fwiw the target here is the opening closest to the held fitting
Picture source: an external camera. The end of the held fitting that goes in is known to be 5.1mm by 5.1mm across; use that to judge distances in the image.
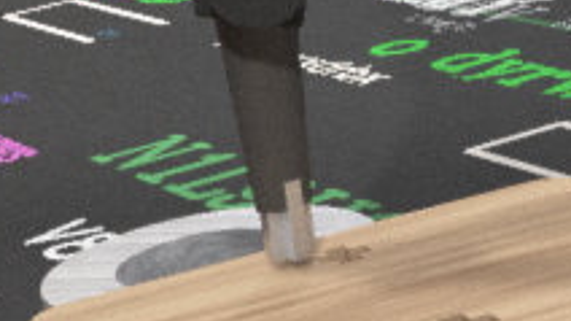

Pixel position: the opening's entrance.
[343, 254]

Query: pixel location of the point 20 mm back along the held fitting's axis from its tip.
[263, 67]

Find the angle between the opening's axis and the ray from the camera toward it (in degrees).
73°

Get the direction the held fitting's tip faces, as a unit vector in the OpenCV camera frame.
[0.13, 0.92, 0.38]

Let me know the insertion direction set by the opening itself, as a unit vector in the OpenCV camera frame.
[0.15, 0.93, 0.34]

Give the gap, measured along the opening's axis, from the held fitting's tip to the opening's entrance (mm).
1.2 mm

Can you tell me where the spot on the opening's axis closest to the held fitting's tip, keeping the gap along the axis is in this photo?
[341, 243]

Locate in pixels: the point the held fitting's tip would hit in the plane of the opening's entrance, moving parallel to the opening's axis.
[293, 265]

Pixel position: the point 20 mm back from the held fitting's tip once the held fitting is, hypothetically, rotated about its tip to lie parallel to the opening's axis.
[260, 66]

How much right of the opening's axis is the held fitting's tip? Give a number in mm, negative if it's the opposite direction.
-5.3

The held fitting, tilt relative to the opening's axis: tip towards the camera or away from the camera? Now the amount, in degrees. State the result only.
away, 2°

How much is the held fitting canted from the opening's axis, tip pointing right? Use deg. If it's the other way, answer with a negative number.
-1

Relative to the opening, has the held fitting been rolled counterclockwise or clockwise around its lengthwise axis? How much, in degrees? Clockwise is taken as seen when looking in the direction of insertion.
counterclockwise, 8°
